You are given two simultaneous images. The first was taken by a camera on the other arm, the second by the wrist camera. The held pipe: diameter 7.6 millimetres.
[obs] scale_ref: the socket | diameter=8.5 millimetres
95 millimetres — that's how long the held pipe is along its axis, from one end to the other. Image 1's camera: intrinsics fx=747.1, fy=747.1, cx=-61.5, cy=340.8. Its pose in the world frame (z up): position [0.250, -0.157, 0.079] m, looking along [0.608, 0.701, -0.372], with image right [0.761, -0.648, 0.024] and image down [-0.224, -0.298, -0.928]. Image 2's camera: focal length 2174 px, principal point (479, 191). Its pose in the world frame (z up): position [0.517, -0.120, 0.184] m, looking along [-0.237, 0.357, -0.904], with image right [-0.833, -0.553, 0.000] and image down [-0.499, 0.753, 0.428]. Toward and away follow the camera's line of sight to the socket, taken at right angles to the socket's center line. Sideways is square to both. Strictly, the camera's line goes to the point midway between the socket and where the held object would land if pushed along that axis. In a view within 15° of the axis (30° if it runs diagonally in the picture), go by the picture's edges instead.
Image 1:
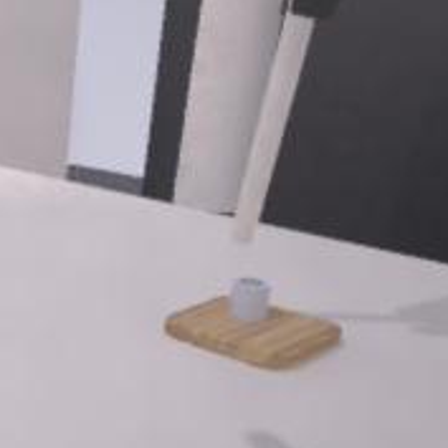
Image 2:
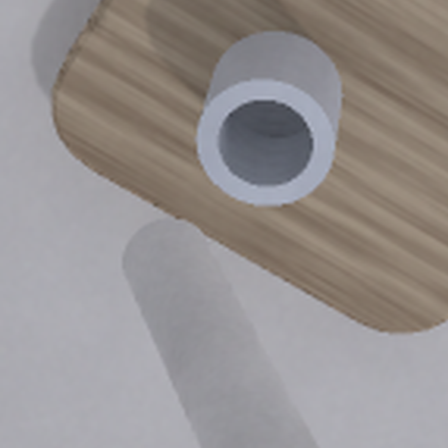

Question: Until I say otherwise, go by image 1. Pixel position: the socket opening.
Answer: (252, 281)
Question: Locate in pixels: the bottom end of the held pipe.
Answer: (240, 238)
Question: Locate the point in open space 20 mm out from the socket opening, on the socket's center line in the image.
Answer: (263, 223)
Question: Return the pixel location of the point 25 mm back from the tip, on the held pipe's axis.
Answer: (258, 172)
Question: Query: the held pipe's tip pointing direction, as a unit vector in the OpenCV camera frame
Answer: [0.03, 0.76, 0.65]
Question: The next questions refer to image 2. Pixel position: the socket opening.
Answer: (265, 143)
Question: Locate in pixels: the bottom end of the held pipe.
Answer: (166, 259)
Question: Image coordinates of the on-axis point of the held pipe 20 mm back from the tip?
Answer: (217, 363)
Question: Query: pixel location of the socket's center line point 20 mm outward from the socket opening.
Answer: (243, 244)
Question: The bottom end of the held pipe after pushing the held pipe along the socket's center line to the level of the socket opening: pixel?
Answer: (184, 195)
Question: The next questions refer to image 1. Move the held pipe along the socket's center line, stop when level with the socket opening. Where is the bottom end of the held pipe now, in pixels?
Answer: (234, 274)
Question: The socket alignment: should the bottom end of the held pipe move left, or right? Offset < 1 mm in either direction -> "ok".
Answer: right
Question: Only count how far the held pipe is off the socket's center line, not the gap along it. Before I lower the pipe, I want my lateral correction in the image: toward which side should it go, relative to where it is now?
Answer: The right.
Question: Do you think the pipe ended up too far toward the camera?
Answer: No
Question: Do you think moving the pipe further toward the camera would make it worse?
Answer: No
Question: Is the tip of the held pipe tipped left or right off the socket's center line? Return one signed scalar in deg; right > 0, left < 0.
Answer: -4.2
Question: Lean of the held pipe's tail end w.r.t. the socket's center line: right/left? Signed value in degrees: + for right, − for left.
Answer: 4.2
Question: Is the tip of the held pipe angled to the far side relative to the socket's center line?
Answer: yes
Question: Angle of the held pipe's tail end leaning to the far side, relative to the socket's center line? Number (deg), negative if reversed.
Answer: -18.4
